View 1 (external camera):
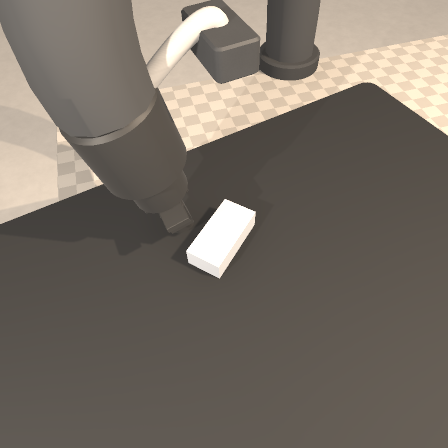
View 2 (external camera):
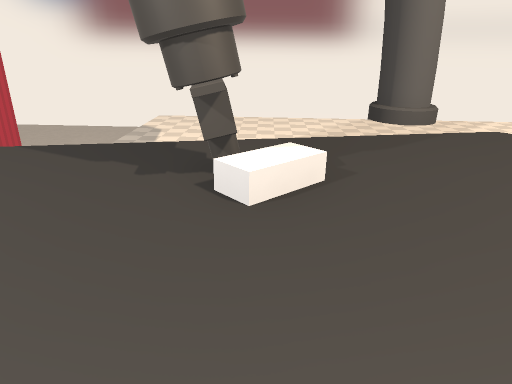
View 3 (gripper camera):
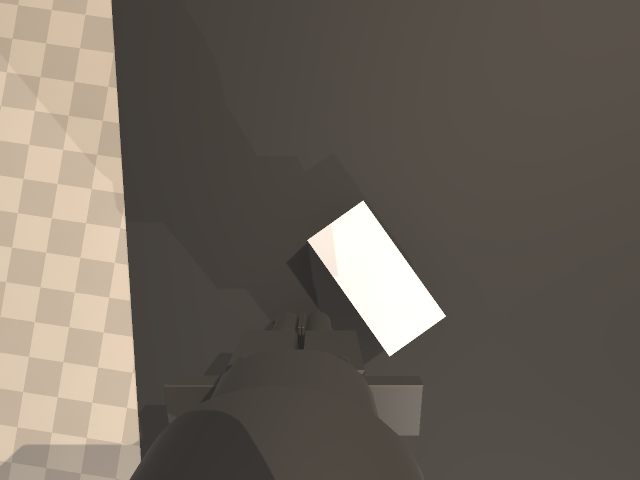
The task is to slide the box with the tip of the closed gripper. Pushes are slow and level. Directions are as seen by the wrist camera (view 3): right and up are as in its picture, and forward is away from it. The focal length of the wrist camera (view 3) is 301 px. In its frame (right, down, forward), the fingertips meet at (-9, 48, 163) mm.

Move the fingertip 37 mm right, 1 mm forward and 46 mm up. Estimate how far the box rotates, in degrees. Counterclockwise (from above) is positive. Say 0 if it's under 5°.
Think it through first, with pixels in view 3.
The push goes from (303, 329) to (371, 244).
In view 3, it goes mostly up.
The center of mass is at (372, 276).
The push's line passes left of the center of mass.
Pushing up, left of the center of mass, turns it clockwise.
Answer: -35
